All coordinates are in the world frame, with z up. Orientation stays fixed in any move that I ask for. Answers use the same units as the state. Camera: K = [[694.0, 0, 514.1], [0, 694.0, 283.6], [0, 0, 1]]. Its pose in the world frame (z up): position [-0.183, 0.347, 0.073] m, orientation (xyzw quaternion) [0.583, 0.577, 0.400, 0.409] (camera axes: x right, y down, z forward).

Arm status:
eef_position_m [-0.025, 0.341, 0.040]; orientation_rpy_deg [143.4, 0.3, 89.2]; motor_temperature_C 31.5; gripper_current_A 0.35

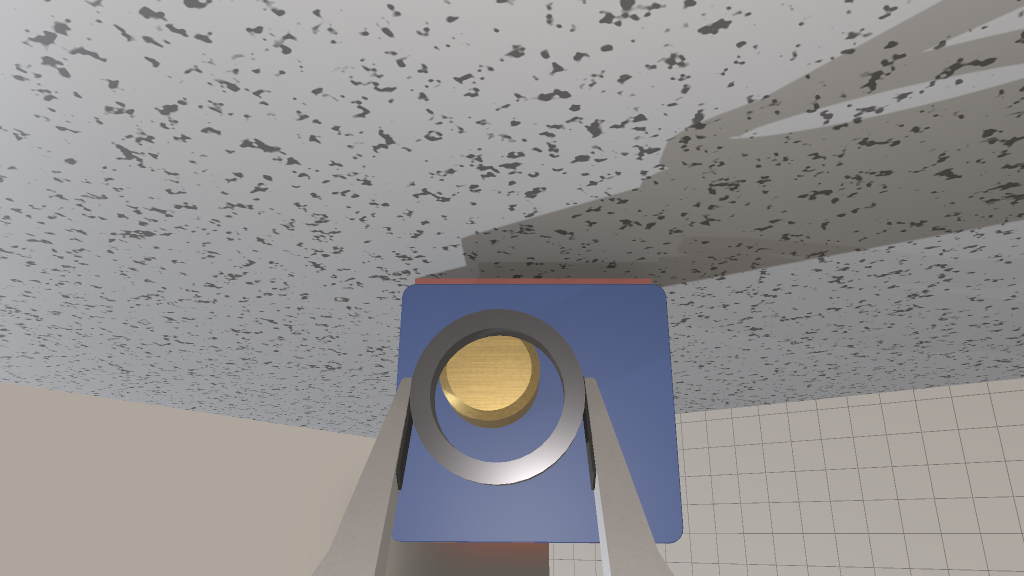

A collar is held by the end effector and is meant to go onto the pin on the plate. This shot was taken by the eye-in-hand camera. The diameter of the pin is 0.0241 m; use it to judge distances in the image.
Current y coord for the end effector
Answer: 0.341
